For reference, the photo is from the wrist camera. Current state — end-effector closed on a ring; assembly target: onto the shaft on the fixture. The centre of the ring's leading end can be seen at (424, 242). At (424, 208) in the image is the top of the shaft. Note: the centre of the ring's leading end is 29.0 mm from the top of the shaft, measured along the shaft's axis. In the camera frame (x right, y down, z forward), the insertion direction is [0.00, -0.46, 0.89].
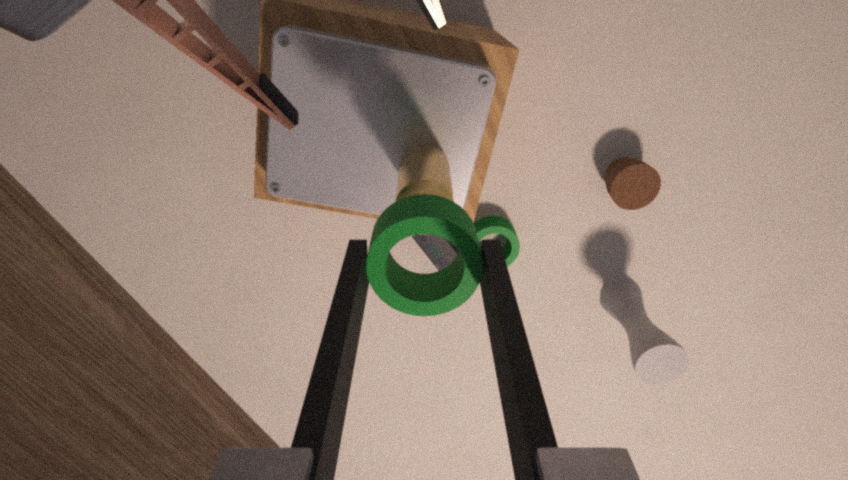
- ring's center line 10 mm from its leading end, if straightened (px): (424, 257)
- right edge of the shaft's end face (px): (454, 207)
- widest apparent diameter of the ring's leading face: 106 px
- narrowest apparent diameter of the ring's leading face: 93 px
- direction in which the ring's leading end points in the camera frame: [0.00, -0.46, 0.89]

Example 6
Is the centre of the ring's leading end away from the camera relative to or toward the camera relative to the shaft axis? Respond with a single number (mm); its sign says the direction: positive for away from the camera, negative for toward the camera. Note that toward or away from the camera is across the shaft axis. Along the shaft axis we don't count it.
0
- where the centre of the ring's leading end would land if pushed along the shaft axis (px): (424, 208)
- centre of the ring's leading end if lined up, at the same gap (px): (424, 242)
